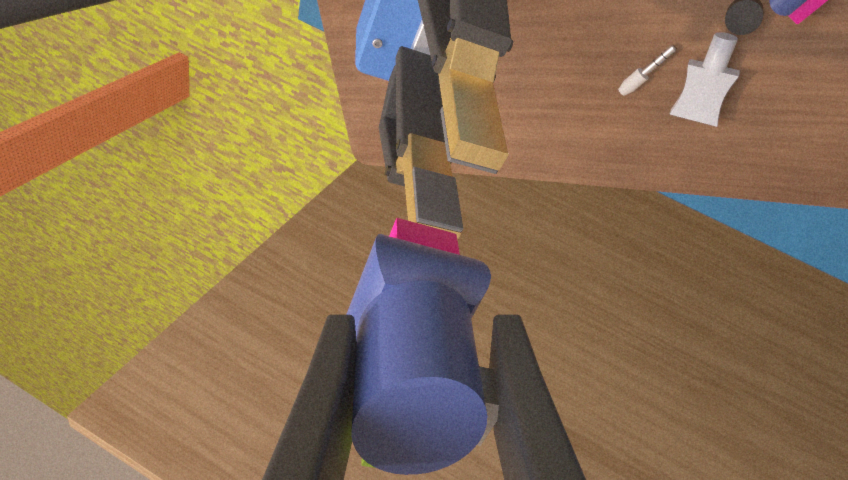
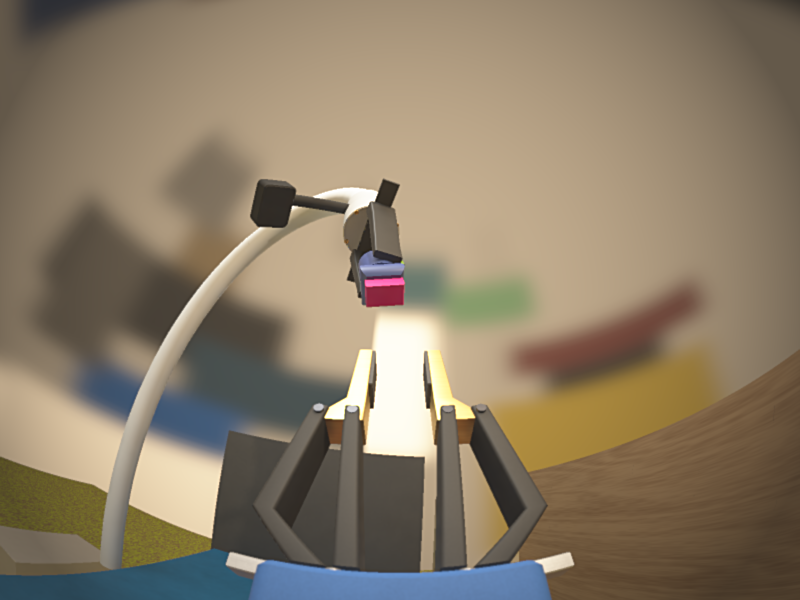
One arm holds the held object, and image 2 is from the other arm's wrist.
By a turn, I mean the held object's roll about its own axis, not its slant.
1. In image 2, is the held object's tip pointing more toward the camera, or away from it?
Toward

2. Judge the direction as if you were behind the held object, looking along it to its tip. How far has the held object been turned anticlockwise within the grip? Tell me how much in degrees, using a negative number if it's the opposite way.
-20
